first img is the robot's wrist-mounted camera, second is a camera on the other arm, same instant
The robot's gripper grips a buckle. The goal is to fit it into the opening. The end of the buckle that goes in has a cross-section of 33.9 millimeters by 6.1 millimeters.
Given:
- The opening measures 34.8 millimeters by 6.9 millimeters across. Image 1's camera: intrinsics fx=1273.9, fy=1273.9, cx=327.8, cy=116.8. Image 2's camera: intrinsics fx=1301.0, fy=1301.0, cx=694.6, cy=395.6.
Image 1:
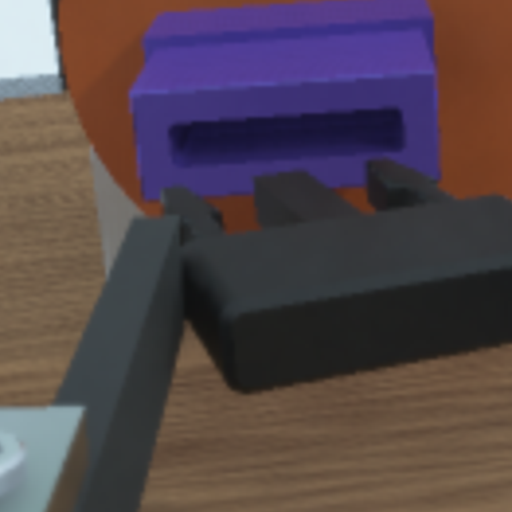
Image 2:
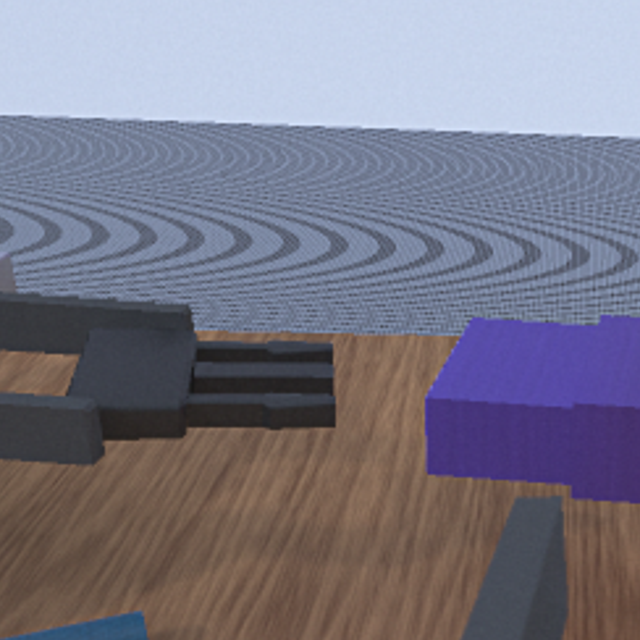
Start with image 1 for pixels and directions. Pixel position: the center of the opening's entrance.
(286, 137)

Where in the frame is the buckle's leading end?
(278, 194)

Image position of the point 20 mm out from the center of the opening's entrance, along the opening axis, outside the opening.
(281, 180)

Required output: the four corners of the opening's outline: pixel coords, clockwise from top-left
(167, 123), (402, 106), (405, 151), (172, 168)

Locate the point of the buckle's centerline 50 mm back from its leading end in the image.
(422, 316)

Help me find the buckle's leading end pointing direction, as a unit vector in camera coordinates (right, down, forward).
[-0.30, -0.17, 0.94]

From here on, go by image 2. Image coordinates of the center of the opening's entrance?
(450, 391)

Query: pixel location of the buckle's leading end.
(334, 383)

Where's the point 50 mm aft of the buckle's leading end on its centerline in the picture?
(80, 381)

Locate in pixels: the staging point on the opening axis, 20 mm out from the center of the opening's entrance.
(357, 384)

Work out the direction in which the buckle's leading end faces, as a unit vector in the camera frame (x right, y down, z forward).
[0.96, 0.00, 0.29]

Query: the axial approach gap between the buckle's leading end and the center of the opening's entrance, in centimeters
2.5 cm

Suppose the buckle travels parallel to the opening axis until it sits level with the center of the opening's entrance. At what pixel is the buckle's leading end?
(450, 391)

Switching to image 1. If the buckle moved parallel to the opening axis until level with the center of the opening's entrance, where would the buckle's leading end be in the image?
(285, 138)

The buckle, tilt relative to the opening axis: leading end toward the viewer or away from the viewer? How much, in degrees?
away, 8°

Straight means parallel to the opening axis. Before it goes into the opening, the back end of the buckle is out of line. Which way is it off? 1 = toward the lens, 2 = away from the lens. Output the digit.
1

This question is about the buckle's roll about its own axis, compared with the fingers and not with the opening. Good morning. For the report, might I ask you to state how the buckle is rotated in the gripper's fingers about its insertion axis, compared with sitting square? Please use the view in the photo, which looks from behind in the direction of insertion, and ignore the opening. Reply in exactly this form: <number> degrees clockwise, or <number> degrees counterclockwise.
3 degrees counterclockwise

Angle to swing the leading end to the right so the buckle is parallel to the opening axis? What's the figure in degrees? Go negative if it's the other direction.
17

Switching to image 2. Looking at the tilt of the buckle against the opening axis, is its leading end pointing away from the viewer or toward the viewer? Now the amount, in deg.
away, 18°
